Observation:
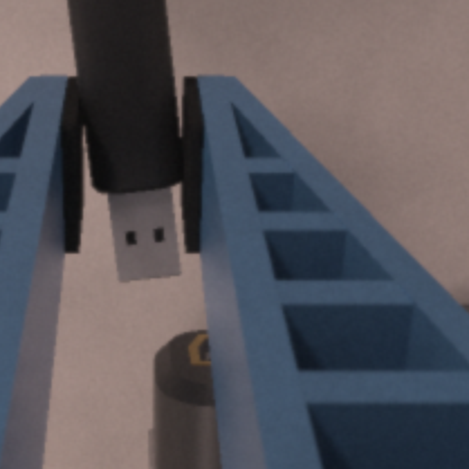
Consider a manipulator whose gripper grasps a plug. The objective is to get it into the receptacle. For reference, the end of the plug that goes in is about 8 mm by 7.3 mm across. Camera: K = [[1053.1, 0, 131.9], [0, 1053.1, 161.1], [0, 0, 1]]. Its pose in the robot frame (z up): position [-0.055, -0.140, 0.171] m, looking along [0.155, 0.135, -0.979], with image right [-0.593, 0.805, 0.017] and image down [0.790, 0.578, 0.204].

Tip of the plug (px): (149, 269)
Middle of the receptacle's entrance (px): (231, 349)
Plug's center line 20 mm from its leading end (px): (131, 119)
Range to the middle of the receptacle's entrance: 13.8 cm
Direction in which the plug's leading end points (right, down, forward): [0.12, 0.97, 0.23]
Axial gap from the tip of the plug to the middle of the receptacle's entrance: 9.7 mm
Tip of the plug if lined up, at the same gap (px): (232, 277)
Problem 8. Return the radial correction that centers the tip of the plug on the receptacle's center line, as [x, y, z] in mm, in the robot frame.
[-6.2, 8.3, 3.3]
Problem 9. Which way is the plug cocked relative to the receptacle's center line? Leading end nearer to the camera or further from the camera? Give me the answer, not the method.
Further
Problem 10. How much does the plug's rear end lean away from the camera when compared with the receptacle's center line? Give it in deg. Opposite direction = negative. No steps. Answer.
-2.1
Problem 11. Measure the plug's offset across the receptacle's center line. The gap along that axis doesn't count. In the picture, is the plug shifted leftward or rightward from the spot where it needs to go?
It's shifted leftward.
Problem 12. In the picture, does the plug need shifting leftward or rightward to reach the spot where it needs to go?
It needs shifting rightward.
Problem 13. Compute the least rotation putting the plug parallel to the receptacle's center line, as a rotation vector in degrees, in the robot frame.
[1, -1, -7]
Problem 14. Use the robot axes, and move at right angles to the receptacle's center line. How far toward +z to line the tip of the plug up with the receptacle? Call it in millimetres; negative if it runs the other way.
3.3
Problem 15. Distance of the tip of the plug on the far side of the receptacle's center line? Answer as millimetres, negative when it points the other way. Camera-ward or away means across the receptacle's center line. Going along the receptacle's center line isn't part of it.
2.5
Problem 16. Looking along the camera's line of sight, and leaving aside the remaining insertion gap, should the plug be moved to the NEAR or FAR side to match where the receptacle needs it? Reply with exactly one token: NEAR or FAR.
NEAR
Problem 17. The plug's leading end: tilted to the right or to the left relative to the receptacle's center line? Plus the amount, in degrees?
6.5° right
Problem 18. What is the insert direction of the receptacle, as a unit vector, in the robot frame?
[0.80, 0.60, 0.00]
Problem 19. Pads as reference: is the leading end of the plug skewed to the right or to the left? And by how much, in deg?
6.8° right
